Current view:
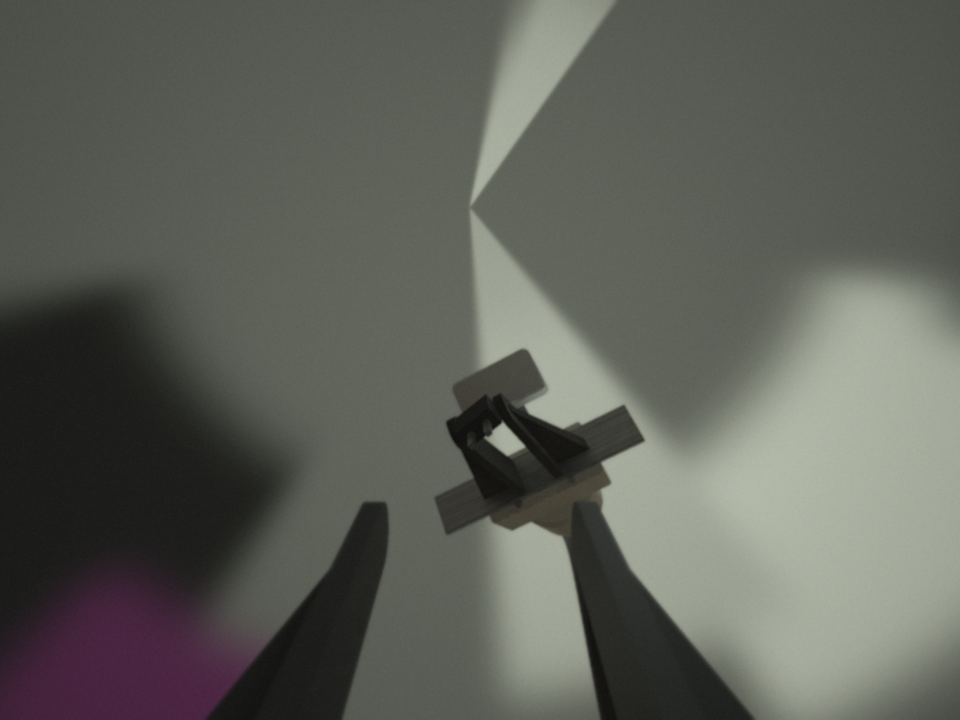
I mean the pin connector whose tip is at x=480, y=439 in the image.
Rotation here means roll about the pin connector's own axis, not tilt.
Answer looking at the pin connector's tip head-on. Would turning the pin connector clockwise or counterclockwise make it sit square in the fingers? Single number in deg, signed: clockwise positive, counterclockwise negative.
+11.4
